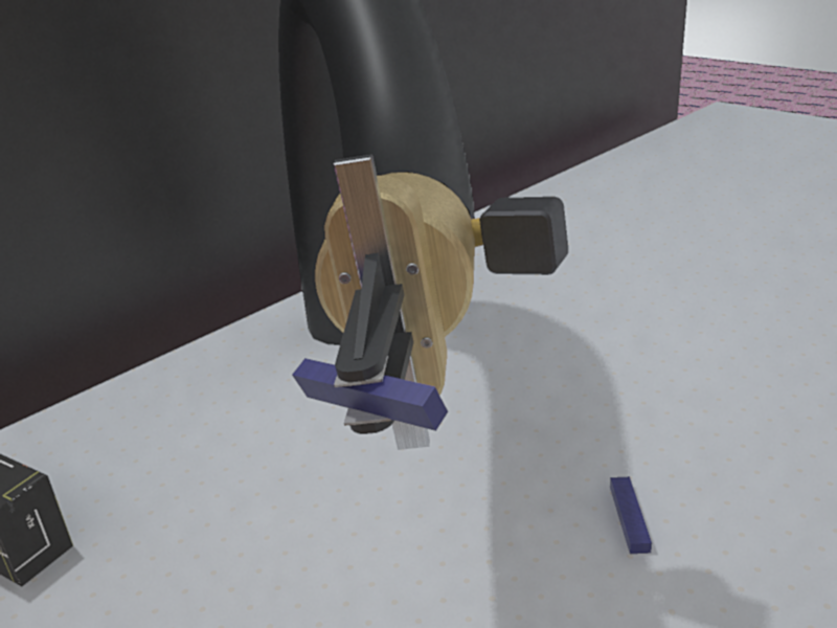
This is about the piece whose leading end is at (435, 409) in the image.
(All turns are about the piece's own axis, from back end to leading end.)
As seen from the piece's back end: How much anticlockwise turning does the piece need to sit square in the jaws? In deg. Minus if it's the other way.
19

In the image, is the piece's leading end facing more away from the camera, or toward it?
Toward
